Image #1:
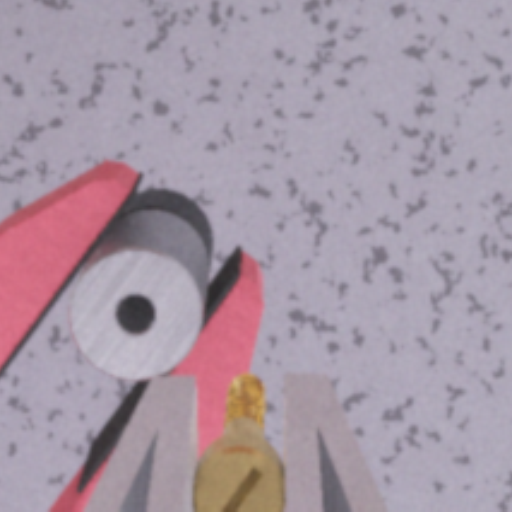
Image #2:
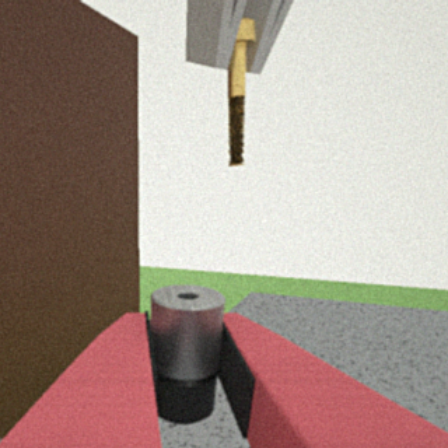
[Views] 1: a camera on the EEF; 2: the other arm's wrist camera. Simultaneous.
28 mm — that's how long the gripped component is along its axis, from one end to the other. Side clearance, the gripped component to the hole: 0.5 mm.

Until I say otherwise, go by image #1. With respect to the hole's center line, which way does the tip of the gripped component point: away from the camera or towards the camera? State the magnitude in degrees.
7 degrees away
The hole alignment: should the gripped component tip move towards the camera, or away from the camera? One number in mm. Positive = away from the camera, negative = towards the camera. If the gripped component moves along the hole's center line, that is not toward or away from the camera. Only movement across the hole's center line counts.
5
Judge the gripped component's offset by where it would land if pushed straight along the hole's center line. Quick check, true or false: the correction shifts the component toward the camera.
False
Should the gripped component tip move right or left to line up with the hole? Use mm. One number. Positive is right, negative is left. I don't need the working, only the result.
-14
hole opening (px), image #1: (135, 314)
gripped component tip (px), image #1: (246, 392)
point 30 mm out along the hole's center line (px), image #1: (99, 423)
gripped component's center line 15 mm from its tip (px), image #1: (242, 442)
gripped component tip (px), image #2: (236, 166)
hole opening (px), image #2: (187, 295)
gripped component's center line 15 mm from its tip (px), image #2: (236, 92)
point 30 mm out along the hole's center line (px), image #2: (196, 155)
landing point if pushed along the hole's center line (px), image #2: (224, 281)
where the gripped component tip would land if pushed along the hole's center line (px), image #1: (251, 298)
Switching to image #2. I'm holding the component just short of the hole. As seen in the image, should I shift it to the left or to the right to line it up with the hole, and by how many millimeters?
To the left, 9 mm
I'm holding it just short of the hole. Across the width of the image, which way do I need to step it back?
To the left.
